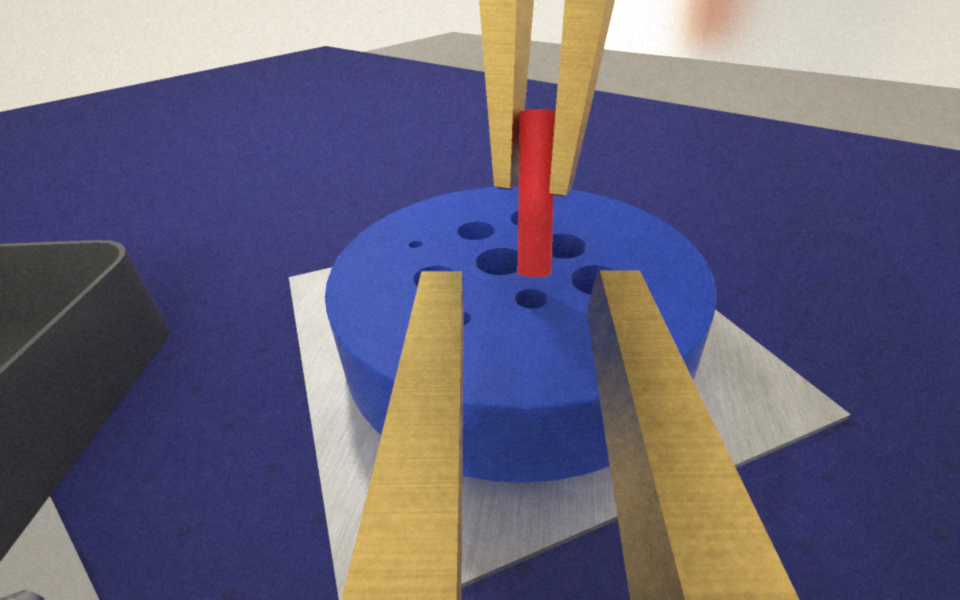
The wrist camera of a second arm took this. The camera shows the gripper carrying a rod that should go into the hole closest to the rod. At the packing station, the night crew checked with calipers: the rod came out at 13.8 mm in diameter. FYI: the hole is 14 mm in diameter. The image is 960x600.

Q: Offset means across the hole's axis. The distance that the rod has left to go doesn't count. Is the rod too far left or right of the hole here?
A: right

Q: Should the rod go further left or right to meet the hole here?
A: left

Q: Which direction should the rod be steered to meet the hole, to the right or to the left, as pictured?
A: It should be steered to the left.

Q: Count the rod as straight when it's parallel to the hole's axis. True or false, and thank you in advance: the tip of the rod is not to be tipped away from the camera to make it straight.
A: False

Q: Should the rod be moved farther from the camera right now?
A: No
